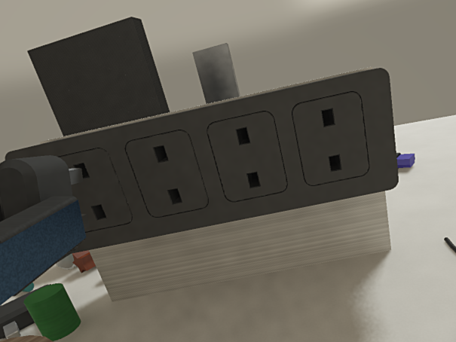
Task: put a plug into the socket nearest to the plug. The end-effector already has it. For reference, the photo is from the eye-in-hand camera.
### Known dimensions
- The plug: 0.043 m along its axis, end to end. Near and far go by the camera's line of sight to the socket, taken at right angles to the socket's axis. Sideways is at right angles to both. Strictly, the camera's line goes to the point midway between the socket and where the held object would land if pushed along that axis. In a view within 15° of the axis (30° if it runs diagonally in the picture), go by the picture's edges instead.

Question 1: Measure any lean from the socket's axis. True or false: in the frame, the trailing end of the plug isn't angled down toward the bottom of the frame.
True
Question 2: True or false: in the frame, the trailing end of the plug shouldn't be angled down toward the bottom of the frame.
False
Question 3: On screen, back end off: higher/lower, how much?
Higher, 5°
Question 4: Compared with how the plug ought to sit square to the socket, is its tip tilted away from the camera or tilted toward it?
Away from the camera
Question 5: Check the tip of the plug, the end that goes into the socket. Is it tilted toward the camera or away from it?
Away from it
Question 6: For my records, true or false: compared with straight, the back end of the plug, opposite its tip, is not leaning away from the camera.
True
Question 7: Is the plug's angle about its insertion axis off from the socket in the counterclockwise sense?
No.
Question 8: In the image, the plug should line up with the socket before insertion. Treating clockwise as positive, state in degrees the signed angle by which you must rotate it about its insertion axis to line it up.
-12°
